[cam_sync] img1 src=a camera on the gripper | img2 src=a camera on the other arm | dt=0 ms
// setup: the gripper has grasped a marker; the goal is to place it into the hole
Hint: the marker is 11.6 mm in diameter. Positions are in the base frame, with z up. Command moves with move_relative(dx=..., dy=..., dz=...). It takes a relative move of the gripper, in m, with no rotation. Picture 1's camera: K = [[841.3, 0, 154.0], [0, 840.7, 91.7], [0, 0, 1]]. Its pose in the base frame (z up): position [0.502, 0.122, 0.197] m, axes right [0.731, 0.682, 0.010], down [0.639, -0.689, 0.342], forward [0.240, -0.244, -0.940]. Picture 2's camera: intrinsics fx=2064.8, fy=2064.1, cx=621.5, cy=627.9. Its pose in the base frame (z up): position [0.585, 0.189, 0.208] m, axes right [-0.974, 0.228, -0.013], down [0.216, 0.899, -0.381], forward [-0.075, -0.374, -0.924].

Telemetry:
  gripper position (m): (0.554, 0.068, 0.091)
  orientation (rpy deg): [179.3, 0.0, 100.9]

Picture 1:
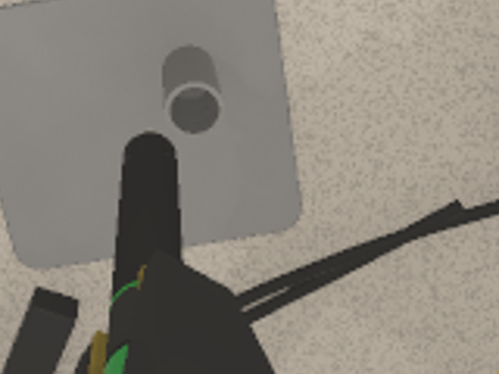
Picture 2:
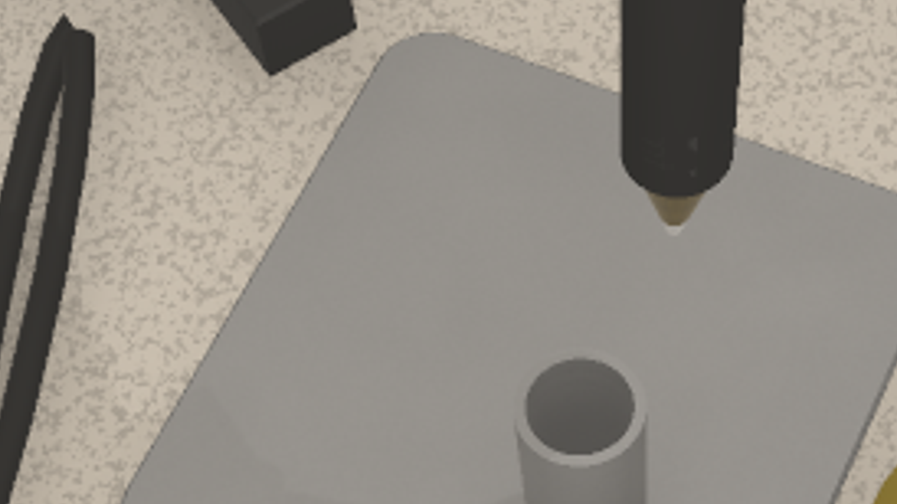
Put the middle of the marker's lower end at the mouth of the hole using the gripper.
move_relative(dx=0.012, dy=0.004, dz=-0.027)
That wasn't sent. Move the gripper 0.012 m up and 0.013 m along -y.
move_relative(dx=0.000, dy=-0.013, dz=0.012)
